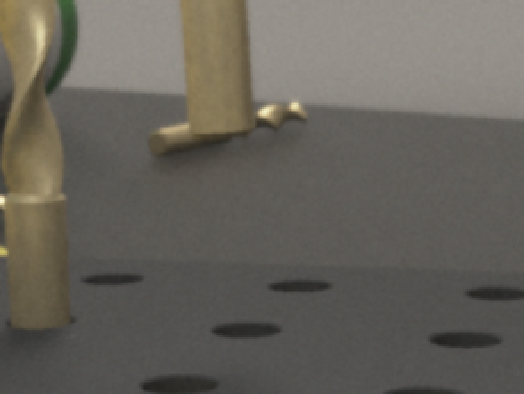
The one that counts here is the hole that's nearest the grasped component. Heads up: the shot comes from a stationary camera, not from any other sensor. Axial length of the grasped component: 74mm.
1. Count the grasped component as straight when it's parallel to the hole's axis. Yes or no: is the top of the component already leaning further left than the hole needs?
yes
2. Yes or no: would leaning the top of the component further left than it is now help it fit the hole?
no
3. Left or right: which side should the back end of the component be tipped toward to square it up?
Right
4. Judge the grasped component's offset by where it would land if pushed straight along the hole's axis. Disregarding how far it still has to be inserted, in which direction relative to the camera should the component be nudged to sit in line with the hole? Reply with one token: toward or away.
away
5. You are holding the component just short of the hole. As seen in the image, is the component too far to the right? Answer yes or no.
No
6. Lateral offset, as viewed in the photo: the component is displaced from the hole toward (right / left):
Left
